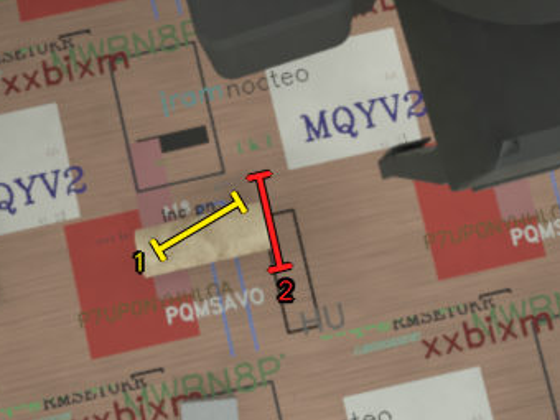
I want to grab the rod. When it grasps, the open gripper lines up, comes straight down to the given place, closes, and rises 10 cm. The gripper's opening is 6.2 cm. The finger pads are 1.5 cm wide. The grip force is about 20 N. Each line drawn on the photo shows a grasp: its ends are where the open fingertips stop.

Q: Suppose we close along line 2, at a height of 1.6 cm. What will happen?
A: It's held firmly, and lifts cleanly.
